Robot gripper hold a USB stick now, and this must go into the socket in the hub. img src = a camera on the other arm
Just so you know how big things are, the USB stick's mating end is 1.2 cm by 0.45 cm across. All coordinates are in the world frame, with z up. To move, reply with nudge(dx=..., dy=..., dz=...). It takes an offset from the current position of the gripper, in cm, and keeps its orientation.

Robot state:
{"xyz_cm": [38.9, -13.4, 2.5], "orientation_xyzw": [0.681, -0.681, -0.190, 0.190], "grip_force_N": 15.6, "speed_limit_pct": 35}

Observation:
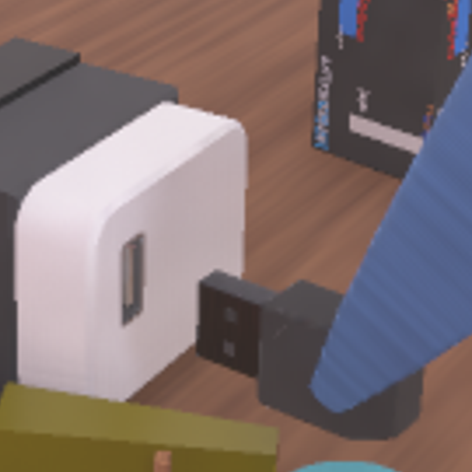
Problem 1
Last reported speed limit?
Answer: 35%
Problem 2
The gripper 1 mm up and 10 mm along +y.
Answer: nudge(dx=0.0, dy=1.0, dz=0.1)
